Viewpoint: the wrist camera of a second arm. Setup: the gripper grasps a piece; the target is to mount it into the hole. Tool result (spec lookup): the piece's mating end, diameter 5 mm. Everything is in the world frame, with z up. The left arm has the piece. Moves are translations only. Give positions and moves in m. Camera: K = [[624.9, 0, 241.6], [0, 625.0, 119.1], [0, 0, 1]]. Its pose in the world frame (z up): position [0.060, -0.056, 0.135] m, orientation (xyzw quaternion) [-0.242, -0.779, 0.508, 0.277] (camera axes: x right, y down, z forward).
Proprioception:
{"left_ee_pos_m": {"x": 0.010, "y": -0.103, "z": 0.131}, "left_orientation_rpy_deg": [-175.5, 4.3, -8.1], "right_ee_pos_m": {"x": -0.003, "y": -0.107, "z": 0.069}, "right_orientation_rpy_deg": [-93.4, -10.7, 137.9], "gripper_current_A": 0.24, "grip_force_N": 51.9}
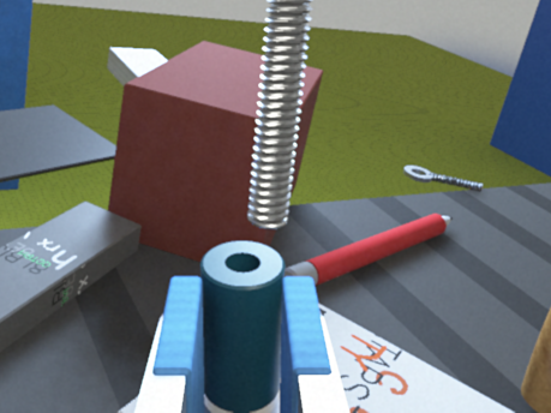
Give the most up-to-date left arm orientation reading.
[-175.5, 4.3, -8.1]
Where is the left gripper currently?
{"x": 0.010, "y": -0.103, "z": 0.131}
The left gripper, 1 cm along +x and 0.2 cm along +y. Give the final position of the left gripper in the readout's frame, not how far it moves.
{"x": 0.020, "y": -0.101, "z": 0.131}
